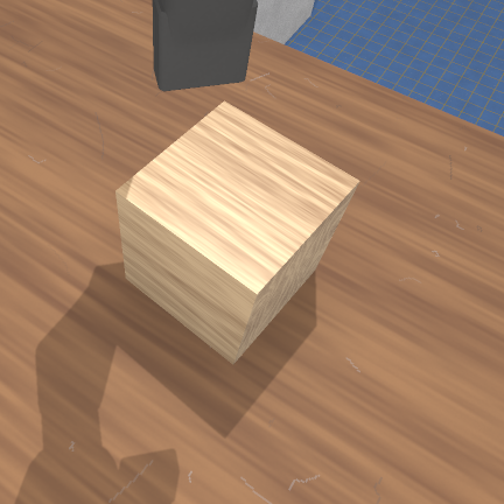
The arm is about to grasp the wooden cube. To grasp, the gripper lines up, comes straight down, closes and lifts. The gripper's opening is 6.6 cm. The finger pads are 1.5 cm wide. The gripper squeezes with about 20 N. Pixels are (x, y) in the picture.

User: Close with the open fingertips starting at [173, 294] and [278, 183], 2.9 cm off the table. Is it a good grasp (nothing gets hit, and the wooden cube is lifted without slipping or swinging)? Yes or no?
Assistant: Yes
